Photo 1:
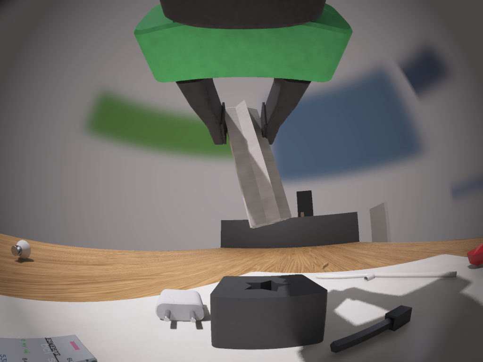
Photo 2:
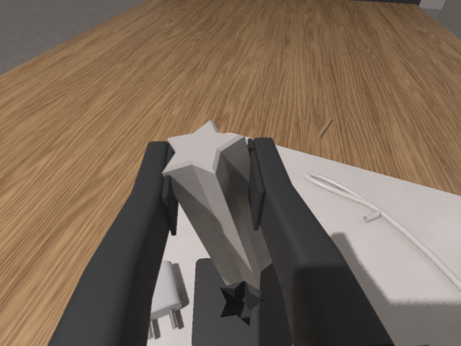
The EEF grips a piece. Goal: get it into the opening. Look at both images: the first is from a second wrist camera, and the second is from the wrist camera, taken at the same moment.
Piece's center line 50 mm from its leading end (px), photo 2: [229, 222]
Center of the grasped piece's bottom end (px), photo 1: [269, 223]

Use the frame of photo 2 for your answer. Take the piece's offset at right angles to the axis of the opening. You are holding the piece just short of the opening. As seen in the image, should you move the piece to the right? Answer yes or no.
No

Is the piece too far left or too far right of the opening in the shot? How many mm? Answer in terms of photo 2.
Right, 3 mm
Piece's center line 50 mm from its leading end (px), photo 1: [253, 162]

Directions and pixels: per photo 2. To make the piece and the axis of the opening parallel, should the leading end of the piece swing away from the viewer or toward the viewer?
Toward

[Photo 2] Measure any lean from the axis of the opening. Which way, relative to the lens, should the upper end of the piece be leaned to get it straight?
Away from the lens
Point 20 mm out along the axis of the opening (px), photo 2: [240, 289]
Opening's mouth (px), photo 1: [265, 285]
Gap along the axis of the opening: 45 mm
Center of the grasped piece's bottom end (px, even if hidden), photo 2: [247, 266]
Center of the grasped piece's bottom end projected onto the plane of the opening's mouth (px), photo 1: [270, 284]
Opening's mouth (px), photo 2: [239, 301]

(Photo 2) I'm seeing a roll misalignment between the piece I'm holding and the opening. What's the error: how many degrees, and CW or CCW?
2° CCW

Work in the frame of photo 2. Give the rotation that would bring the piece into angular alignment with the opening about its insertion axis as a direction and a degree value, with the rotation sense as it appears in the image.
clockwise 2 deg
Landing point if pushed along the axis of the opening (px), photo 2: [244, 295]
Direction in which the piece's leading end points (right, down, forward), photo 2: [0.22, 0.69, 0.69]

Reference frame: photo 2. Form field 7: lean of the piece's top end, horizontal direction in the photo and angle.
Left, 13°

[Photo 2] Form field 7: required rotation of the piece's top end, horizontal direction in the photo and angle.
Right, 13°

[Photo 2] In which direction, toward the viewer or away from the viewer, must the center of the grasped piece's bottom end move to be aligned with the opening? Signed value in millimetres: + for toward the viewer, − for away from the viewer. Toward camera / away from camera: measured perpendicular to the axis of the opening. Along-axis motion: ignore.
4

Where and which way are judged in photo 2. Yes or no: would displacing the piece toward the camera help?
Yes
